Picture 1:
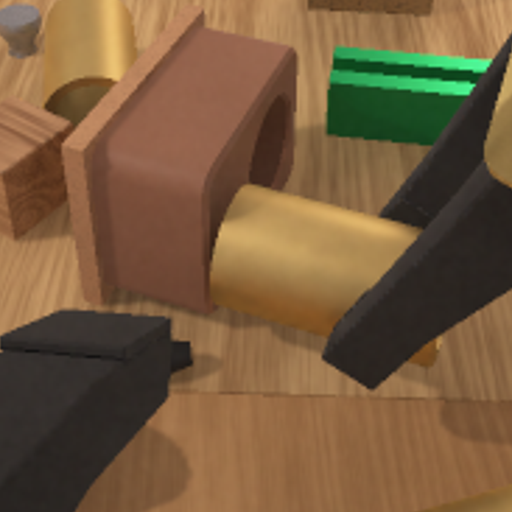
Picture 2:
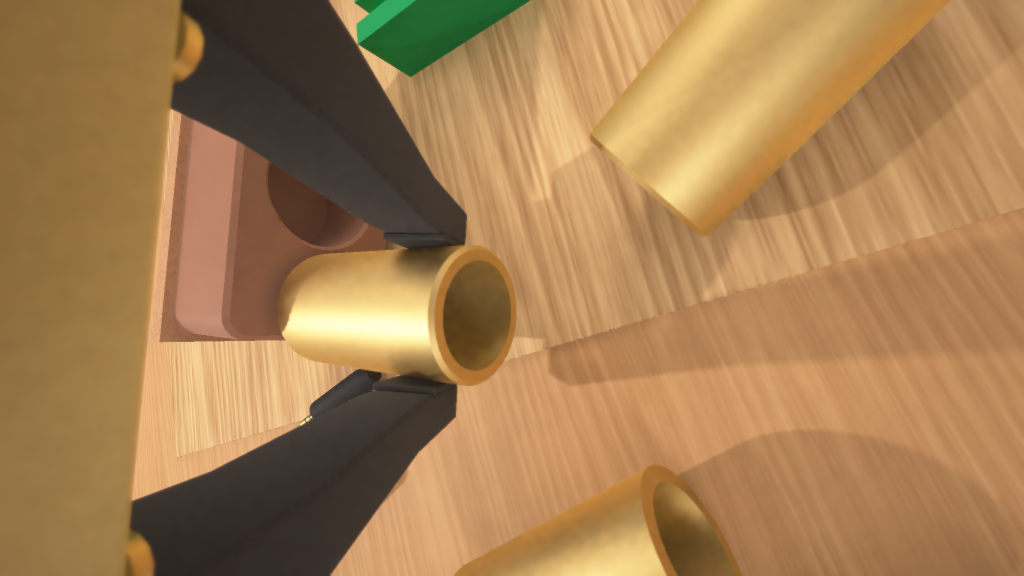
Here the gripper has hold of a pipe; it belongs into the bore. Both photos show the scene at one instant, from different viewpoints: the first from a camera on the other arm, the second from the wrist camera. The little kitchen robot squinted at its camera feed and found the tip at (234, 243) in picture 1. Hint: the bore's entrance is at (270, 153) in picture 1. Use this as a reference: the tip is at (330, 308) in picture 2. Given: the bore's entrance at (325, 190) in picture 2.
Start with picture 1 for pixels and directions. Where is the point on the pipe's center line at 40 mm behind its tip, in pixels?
(365, 280)

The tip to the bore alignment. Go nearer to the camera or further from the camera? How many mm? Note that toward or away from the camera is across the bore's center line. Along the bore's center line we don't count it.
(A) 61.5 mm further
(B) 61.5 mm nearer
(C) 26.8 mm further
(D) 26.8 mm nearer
C

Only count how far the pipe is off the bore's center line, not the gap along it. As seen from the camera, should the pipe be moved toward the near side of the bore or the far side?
far

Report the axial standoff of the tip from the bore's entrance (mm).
3.5 mm

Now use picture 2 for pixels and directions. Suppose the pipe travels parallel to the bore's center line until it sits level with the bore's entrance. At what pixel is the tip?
(324, 307)

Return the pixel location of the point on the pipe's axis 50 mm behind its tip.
(441, 313)

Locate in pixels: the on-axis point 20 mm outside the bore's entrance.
(364, 183)

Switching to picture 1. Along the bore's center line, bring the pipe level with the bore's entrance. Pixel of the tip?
(223, 240)

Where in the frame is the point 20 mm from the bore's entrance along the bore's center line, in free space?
(329, 168)

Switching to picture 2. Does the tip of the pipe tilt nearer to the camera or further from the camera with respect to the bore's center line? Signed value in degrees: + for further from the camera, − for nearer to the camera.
0
